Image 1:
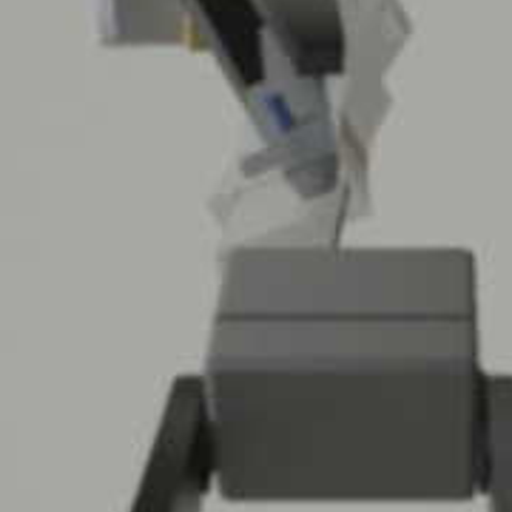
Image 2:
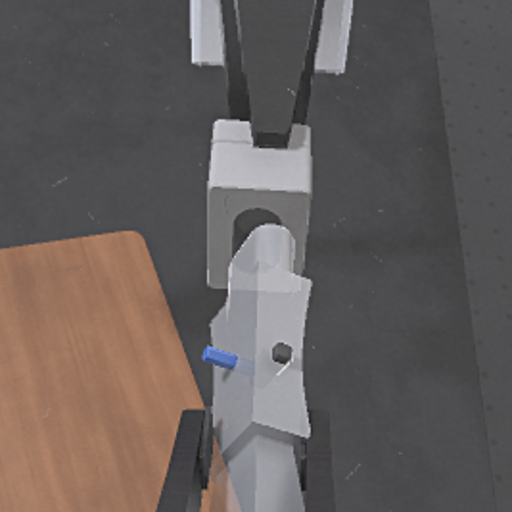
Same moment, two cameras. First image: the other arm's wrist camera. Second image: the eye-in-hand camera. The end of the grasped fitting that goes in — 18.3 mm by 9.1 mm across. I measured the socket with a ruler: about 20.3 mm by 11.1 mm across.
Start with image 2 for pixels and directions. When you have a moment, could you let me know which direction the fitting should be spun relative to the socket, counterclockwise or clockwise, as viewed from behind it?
Counterclockwise

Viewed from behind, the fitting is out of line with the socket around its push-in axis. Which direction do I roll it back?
Counterclockwise

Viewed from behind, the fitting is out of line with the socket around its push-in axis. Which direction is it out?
Clockwise

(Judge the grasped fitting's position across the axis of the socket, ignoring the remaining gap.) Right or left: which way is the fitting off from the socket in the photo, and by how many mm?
Right, 1 mm

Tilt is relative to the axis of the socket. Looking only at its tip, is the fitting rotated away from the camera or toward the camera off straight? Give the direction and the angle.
Toward the camera, 4°

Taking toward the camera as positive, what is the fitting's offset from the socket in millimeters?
12 mm

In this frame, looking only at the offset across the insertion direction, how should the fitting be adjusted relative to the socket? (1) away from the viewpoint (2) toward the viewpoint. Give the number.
1

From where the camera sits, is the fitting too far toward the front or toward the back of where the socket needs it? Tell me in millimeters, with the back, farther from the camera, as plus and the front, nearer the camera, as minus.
-12 mm

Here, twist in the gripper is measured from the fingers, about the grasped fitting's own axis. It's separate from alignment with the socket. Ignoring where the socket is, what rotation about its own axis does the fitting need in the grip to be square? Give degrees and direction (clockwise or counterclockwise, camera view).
30° counterclockwise

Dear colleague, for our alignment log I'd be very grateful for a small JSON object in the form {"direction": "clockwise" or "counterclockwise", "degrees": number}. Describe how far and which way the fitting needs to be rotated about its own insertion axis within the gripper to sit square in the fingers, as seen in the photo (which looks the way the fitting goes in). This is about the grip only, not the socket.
{"direction": "counterclockwise", "degrees": 30}

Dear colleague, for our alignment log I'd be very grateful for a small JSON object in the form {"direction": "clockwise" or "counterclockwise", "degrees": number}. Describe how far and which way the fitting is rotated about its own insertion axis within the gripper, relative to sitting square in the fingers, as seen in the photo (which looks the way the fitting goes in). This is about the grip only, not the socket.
{"direction": "clockwise", "degrees": 30}
